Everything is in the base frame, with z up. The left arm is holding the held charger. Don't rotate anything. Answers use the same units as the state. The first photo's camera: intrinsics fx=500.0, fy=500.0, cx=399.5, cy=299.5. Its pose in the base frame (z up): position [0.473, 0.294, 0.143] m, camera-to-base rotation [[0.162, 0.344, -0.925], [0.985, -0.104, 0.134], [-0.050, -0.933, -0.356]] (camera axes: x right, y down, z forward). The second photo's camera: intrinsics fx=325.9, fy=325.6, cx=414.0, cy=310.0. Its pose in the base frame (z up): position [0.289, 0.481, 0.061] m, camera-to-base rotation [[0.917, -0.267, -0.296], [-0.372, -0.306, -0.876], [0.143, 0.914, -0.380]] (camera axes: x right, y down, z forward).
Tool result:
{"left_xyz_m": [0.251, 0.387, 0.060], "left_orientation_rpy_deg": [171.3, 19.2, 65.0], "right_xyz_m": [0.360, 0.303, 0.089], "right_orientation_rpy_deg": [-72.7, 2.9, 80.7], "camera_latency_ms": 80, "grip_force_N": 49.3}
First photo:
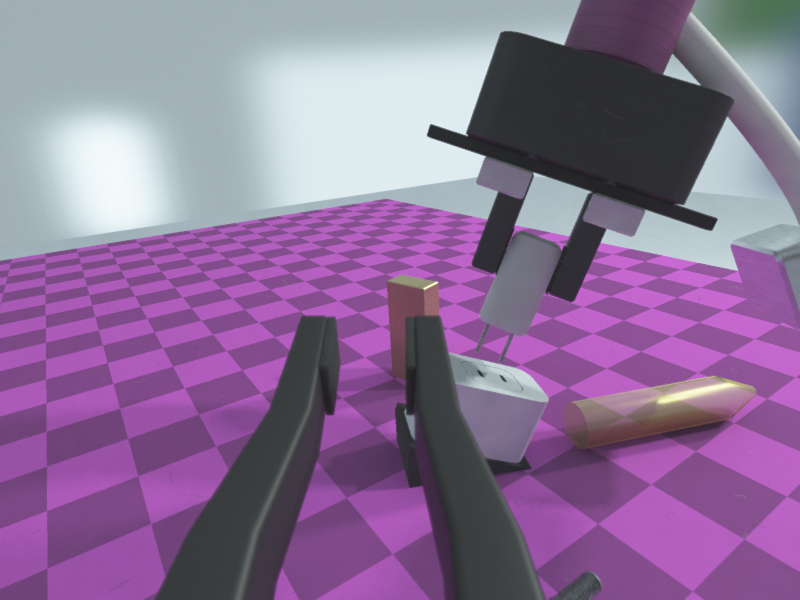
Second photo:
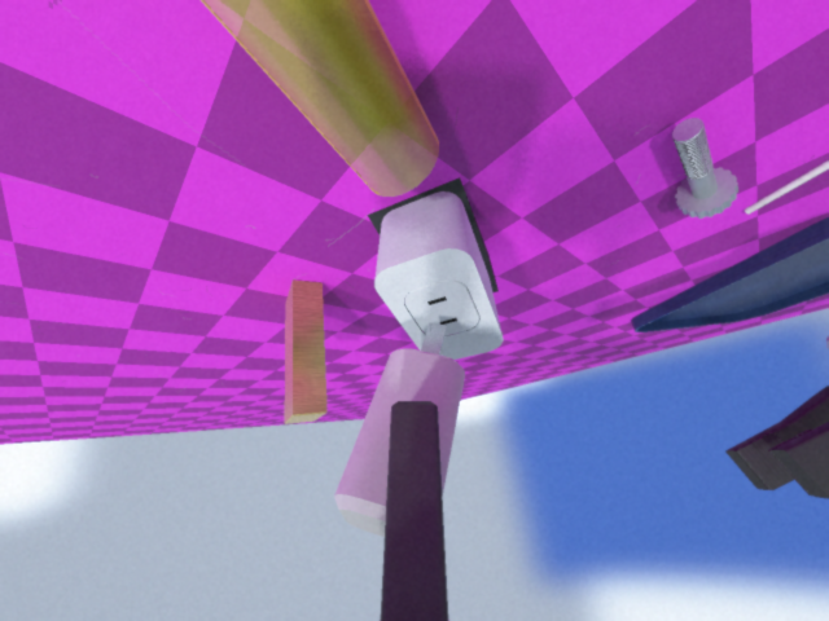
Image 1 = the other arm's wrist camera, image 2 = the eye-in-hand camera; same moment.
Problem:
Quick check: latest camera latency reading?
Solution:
80 ms
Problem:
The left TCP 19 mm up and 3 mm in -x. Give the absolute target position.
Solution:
[0.248, 0.387, 0.079]
